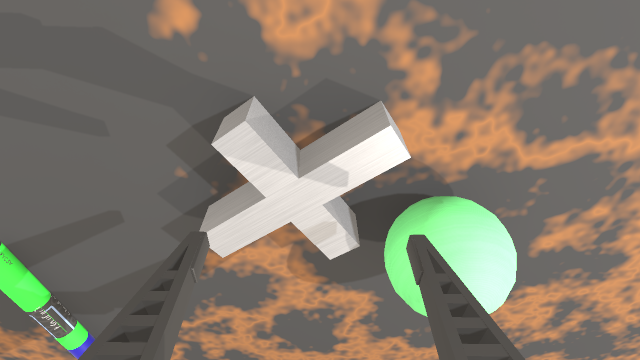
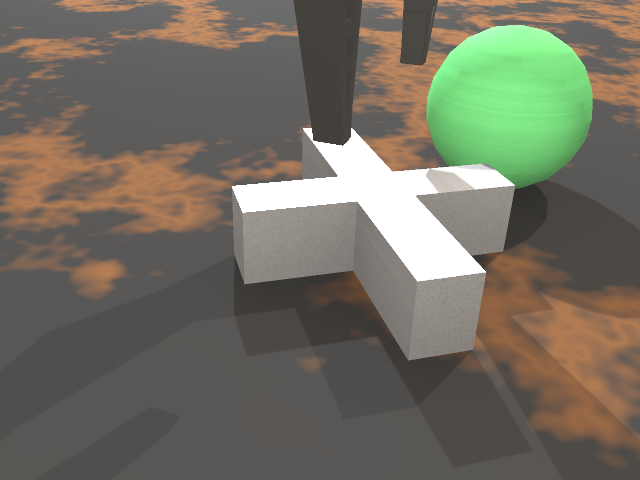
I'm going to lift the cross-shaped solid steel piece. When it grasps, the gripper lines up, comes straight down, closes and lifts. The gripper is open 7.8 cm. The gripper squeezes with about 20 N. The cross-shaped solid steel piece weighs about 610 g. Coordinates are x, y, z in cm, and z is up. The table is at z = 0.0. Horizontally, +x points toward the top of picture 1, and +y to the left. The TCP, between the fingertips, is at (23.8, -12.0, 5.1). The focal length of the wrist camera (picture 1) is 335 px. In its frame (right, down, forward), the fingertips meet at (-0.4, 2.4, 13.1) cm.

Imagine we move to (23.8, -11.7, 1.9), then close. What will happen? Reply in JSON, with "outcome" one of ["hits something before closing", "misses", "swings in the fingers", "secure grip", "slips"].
{"outcome": "secure grip"}

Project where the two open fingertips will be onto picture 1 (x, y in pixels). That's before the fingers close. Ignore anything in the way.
(217, 188) and (384, 191)

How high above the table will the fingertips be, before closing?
1.9 cm
